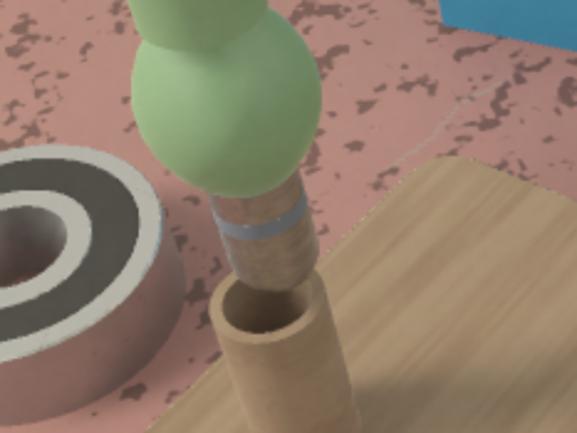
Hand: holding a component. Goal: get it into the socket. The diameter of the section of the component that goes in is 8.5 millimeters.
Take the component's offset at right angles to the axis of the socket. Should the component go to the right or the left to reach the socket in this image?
The left
